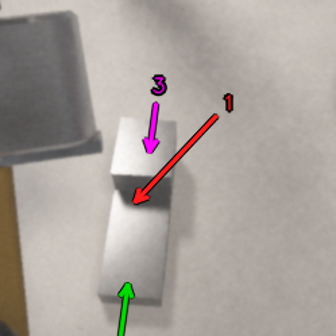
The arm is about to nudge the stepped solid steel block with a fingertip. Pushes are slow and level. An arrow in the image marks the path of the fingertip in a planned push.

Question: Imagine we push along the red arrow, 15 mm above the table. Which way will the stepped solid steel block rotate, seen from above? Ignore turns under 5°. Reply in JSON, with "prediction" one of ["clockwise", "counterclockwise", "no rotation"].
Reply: {"prediction": "counterclockwise"}
